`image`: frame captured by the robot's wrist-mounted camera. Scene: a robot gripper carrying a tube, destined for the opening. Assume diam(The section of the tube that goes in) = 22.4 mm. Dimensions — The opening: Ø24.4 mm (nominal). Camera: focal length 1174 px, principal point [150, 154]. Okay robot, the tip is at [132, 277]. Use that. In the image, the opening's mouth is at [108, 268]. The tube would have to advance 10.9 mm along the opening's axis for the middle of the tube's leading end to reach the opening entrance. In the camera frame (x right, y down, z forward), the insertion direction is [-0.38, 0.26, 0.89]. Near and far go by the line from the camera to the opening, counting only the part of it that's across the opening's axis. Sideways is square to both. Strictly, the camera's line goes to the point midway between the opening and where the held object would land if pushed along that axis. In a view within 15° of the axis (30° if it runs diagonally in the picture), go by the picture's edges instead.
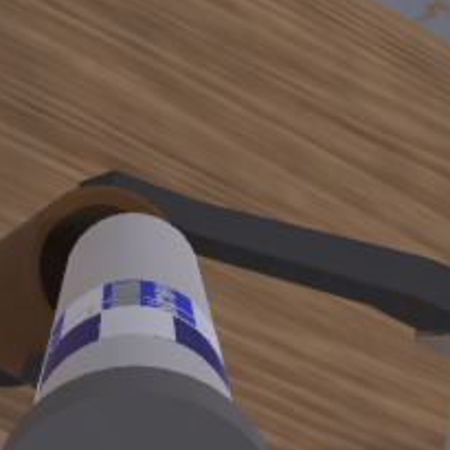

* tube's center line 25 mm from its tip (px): [132, 317]
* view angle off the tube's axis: 13 deg
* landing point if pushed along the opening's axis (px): [109, 287]

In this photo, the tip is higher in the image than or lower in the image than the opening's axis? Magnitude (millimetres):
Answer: lower, 3 mm

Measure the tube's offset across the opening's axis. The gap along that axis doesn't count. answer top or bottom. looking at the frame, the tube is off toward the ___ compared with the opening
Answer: bottom
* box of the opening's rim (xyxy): [42, 201, 170, 337]

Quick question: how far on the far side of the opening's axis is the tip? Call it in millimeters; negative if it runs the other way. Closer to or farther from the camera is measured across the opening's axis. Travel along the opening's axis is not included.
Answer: -1

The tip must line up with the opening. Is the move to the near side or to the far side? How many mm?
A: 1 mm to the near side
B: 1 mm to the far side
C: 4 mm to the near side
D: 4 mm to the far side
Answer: B

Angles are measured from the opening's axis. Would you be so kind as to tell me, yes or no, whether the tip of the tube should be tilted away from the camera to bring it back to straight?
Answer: No

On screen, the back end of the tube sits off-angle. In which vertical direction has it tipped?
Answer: Down

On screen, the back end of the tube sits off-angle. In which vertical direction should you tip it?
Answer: Up
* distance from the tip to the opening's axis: 3 mm
